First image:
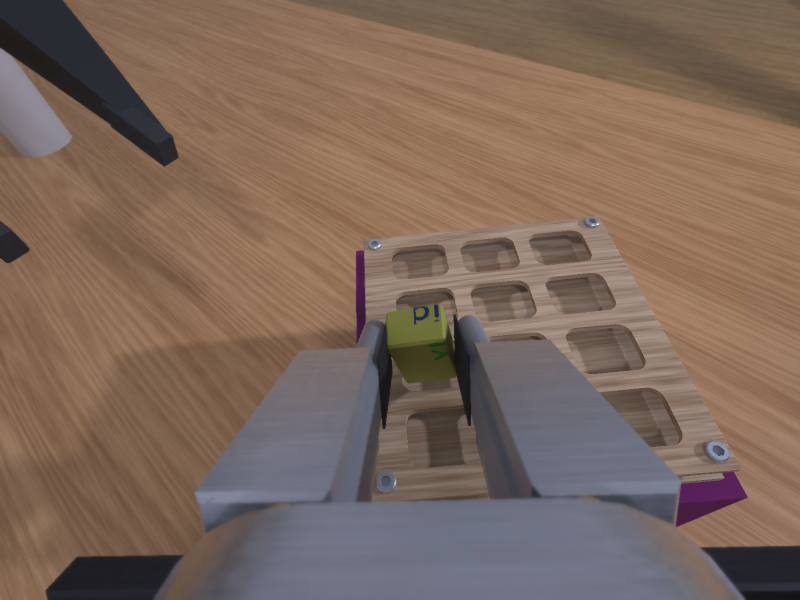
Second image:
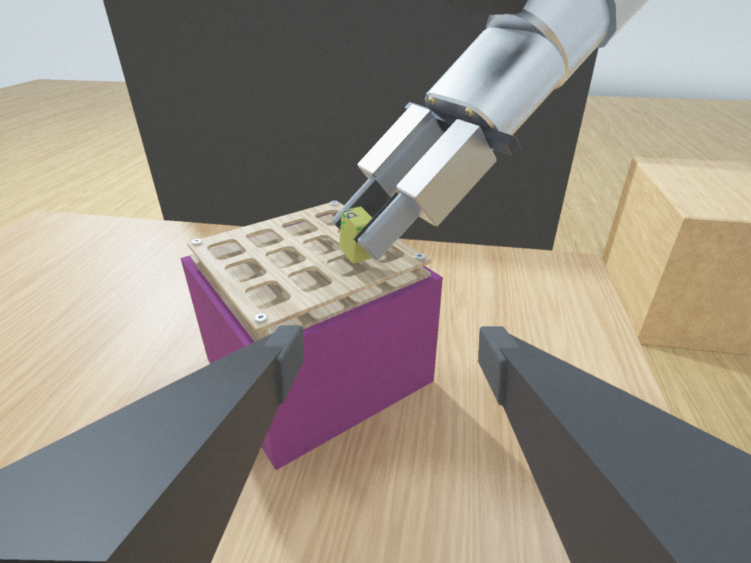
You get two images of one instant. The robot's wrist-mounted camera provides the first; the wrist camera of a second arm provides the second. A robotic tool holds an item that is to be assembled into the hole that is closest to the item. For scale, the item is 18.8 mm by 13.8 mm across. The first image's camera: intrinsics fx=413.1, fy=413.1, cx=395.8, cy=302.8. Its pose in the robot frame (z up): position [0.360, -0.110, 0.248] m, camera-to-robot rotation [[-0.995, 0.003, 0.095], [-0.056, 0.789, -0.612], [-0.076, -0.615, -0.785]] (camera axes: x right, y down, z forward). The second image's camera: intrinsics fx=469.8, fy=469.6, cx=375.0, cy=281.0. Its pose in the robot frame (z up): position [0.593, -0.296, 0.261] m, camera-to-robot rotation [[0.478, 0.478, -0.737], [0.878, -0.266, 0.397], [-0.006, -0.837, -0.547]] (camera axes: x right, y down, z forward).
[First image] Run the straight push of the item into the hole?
Not yet. Tilt the item's rear end 10° to the right and 3° away from the viewer, pivoting on its bottom. Twist it 4° anticlockwise, as seen from its rear end. Shift the item 4 mm away from the viewer. Then guide it straight in.
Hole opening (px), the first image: (434, 364)
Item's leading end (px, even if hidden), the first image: (430, 364)
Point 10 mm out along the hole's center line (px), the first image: (433, 351)
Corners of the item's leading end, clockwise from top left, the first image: (407, 352), (452, 346), (455, 376), (408, 382)
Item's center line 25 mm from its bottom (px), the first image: (416, 329)
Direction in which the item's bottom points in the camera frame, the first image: [0.25, 0.56, 0.79]
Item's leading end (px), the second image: (354, 253)
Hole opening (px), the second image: (348, 264)
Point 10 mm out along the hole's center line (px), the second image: (347, 250)
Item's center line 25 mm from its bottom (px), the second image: (358, 219)
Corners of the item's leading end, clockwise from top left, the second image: (339, 247), (356, 243), (369, 259), (352, 263)
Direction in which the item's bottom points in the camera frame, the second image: [-0.13, 0.76, 0.64]
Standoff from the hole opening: 8 mm
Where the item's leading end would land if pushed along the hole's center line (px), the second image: (355, 263)
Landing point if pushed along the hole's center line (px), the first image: (430, 374)
